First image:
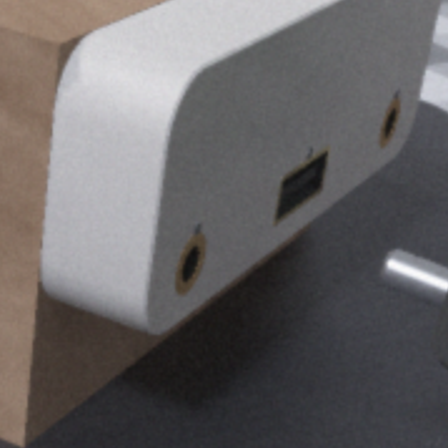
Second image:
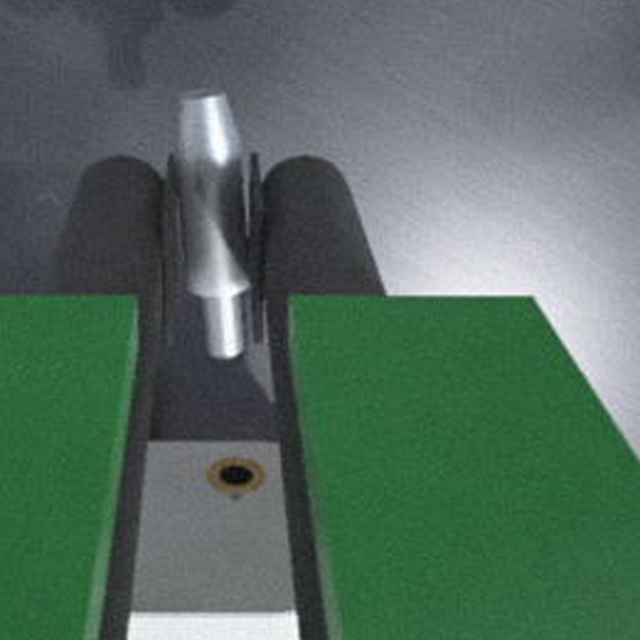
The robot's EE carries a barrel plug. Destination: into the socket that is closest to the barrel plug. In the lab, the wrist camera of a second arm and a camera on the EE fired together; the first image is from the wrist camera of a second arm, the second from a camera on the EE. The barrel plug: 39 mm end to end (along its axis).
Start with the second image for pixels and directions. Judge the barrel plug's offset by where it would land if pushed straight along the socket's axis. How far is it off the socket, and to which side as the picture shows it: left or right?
1.8 mm to the left
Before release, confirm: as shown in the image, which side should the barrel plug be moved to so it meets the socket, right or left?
Right
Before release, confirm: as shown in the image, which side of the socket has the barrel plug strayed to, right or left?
Left
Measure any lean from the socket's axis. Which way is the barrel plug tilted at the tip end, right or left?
Right
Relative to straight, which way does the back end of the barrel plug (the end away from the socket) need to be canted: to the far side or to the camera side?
Camera side
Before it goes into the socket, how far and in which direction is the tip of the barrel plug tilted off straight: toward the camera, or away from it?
5° toward the camera
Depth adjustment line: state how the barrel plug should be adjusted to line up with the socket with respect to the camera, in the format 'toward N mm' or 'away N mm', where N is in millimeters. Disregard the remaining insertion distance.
away 8.7 mm
